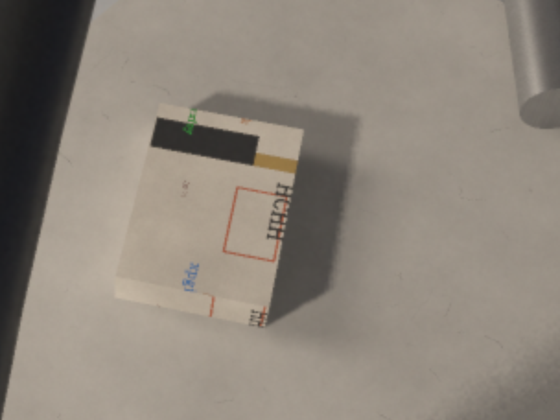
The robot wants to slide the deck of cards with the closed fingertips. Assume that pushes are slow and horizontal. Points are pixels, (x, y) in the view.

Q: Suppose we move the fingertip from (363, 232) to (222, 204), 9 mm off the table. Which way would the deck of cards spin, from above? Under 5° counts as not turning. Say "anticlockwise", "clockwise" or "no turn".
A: anticlockwise
